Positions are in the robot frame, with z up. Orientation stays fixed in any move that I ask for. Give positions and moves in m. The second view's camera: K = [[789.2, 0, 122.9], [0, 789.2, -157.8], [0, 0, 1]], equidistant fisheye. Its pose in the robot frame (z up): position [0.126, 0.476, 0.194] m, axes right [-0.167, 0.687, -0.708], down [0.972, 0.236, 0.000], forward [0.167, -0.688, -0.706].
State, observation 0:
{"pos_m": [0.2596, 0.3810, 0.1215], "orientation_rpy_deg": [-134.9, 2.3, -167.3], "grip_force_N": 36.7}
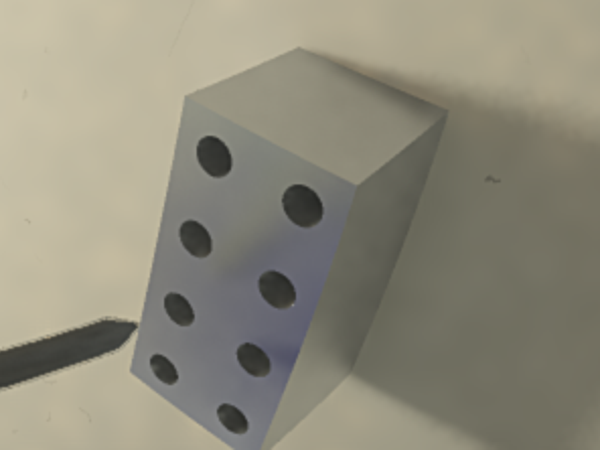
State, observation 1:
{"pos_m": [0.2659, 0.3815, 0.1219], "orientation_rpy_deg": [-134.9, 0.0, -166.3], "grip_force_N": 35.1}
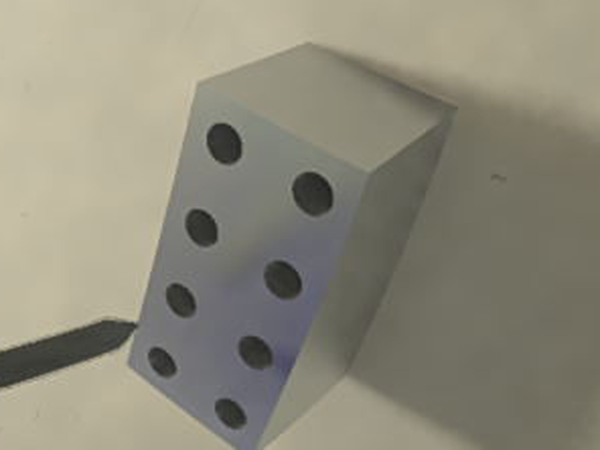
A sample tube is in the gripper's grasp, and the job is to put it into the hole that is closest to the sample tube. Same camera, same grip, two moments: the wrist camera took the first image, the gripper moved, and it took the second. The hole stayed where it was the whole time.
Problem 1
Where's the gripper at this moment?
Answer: [0.2659, 0.3815, 0.1219]
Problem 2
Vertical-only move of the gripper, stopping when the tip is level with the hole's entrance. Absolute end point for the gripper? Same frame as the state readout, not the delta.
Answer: [0.2659, 0.3815, 0.1052]
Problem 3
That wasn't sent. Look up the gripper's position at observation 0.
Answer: [0.2596, 0.3810, 0.1215]
